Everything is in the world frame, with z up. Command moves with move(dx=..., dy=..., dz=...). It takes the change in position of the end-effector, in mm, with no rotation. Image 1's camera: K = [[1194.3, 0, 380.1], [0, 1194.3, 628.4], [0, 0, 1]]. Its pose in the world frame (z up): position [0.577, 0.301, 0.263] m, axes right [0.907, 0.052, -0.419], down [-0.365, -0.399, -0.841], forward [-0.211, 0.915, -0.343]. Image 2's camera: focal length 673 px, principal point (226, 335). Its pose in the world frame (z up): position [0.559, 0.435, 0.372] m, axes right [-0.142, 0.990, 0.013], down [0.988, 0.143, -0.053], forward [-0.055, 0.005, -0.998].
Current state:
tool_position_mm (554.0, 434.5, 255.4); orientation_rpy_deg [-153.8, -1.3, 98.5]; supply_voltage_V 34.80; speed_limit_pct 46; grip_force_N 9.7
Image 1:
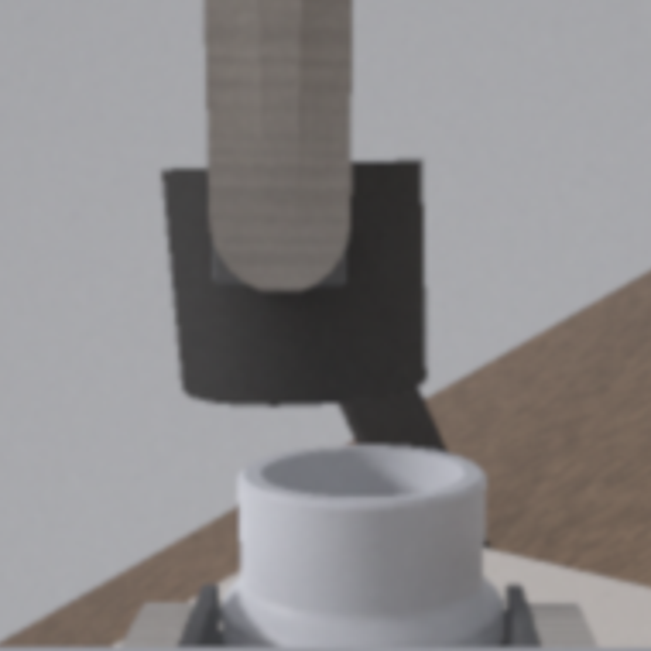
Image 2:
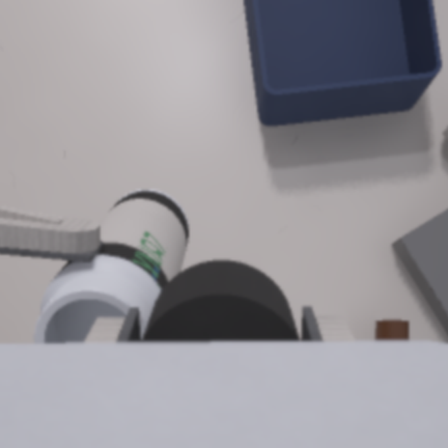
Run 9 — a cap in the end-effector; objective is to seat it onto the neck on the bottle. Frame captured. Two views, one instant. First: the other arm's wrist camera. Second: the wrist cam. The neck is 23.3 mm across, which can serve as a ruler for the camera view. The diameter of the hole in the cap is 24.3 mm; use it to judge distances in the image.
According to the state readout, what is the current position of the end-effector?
(554.0, 434.5, 255.4)
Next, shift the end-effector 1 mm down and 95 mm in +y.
move(dx=0.0, dy=95.0, dz=-1.0)
